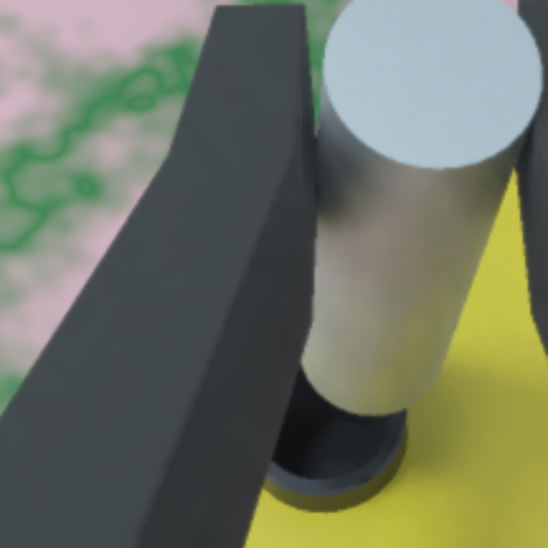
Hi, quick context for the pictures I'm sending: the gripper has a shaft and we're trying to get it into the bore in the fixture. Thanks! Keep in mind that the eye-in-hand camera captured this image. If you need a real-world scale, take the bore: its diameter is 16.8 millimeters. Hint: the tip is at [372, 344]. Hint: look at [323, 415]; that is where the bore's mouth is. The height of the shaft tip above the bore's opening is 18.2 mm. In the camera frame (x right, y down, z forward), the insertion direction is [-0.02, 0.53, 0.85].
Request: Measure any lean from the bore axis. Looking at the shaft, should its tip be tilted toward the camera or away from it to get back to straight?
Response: toward
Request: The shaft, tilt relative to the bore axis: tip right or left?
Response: left
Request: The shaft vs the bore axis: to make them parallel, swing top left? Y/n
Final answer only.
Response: yes
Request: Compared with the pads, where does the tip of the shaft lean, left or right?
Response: left
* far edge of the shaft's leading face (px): [364, 276]
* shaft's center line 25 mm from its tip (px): [390, 263]
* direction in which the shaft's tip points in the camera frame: [-0.13, 0.41, 0.90]
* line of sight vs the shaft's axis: 19°
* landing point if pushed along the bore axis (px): [378, 410]
